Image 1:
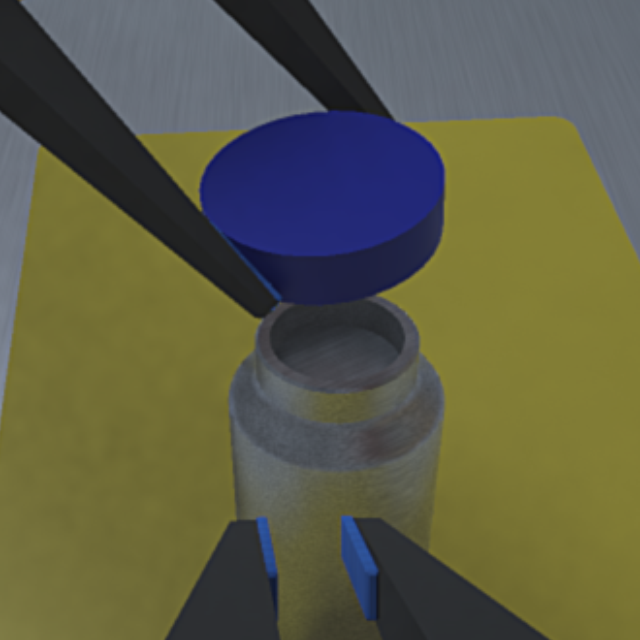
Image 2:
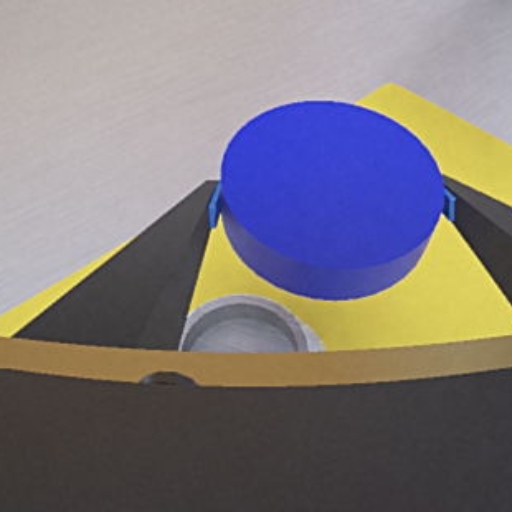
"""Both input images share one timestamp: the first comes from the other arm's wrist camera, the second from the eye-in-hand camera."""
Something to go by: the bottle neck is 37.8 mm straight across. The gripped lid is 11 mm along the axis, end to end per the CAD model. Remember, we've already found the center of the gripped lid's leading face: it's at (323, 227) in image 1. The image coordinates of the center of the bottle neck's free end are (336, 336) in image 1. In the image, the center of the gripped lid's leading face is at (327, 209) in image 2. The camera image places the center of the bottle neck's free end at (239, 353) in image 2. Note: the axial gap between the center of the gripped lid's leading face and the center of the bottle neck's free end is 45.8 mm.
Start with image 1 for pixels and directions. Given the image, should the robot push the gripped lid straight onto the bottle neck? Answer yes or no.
No. Tilt the gripped lid's tail end 3° right and 4° away from the camera, pivoting on its leading end. Shift the gripped lid 3.1 mm right and 23.9 mm away from the camera. Then slide it straight on.
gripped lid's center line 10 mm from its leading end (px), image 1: (320, 183)
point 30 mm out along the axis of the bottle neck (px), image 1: (338, 226)
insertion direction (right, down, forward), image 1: [0.07, 0.74, 0.67]
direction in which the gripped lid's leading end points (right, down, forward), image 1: [0.13, 0.69, 0.71]
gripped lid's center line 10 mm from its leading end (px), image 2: (334, 177)
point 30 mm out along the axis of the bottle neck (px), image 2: (228, 297)
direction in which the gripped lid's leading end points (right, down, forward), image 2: [-0.06, 0.75, 0.66]
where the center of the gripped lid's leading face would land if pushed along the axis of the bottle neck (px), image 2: (318, 314)
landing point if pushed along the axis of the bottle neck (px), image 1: (321, 406)
